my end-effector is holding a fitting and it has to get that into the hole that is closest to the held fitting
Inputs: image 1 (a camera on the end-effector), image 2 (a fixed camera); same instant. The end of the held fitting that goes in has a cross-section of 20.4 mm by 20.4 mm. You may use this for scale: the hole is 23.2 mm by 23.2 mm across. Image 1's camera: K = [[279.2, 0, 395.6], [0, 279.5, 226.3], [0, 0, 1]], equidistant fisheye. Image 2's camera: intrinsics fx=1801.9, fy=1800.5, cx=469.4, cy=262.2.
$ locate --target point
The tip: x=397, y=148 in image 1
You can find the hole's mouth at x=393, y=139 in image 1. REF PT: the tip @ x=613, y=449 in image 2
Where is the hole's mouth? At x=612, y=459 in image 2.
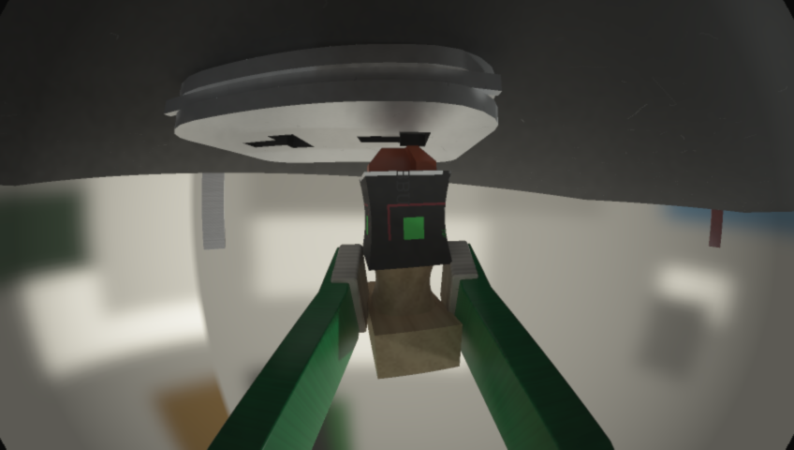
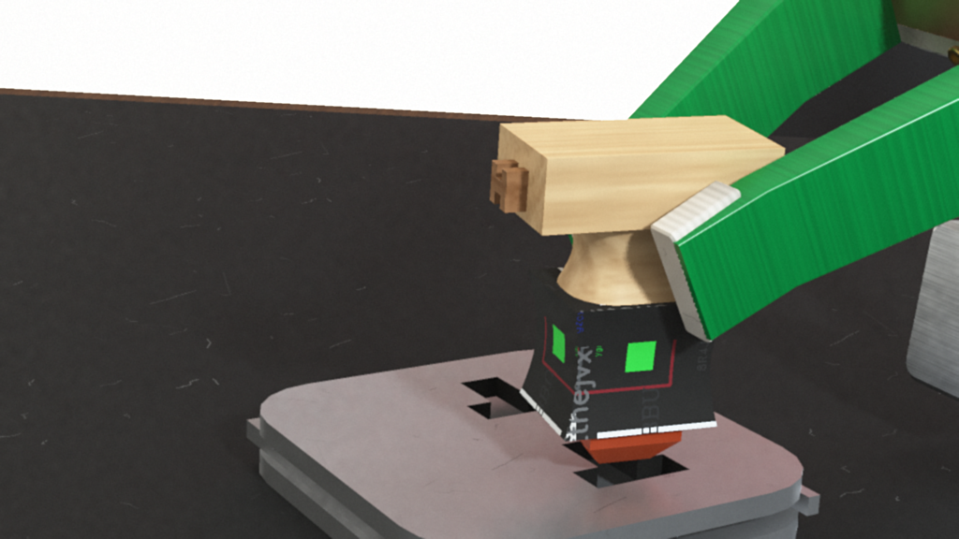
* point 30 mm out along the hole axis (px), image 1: x=391, y=228
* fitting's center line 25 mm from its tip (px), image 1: x=400, y=222
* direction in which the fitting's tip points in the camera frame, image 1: [-0.03, -0.99, -0.11]
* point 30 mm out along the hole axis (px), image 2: x=621, y=323
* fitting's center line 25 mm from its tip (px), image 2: x=623, y=338
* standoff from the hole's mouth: 3.0 mm
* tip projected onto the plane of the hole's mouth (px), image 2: x=612, y=462
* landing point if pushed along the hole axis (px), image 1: x=397, y=140

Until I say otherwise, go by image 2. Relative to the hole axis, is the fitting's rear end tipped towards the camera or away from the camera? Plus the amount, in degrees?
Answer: 3 degrees towards

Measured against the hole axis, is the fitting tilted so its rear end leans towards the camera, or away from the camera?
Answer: towards

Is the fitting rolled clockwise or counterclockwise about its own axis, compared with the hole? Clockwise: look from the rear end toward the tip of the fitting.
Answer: clockwise

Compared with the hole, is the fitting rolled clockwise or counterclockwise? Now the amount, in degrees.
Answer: 11 degrees clockwise

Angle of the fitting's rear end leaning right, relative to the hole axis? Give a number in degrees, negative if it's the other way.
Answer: +1

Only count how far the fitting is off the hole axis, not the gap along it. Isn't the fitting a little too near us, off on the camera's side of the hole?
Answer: Yes

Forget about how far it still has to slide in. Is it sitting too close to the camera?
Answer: Yes

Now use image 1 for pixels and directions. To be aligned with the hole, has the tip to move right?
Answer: no

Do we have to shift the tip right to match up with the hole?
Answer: no

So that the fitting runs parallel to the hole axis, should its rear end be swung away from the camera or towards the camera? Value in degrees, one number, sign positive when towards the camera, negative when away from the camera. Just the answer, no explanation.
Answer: +1

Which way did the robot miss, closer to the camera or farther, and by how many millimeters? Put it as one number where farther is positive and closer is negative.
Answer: +0.9 mm
